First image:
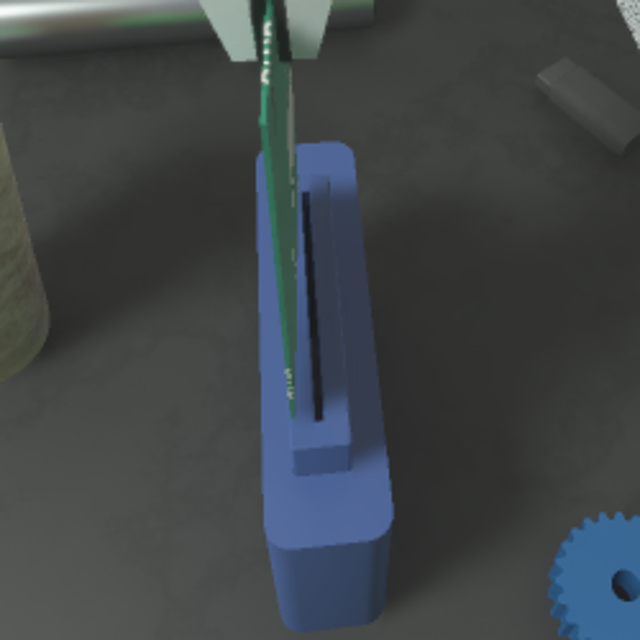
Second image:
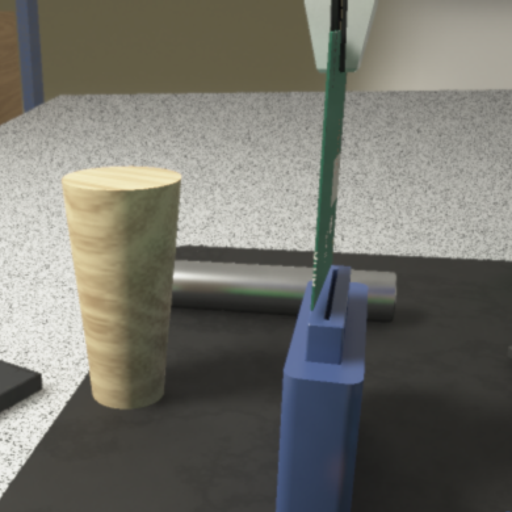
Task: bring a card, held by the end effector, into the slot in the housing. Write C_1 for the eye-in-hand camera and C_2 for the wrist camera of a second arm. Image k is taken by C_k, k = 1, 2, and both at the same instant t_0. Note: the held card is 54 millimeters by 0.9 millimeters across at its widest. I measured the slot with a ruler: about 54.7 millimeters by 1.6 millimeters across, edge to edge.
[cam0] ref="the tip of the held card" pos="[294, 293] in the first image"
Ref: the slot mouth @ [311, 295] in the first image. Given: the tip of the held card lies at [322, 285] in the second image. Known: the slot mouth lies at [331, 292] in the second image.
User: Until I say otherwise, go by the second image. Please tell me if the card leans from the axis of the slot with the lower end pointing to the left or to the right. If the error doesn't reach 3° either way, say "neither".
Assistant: neither
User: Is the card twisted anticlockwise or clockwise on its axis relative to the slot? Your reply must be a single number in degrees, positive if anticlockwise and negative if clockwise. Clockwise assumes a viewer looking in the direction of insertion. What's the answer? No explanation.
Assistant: -3
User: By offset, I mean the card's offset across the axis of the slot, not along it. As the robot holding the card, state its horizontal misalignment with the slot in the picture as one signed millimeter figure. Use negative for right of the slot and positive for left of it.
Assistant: +3 mm
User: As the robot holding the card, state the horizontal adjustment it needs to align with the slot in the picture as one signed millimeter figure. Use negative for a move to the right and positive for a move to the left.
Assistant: -3 mm
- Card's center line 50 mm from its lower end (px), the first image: [282, 140]
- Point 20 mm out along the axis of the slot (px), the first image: [308, 242]
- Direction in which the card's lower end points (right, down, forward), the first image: [-0.03, 0.69, 0.72]
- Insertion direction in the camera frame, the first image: [-0.03, 0.69, 0.72]
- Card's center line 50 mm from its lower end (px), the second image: [332, 144]
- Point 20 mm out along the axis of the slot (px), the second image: [335, 238]
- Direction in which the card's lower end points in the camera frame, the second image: [0.02, 0.93, 0.37]
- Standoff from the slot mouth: 3 mm
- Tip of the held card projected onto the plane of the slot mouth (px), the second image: [321, 292]
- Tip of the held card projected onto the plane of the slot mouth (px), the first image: [295, 299]
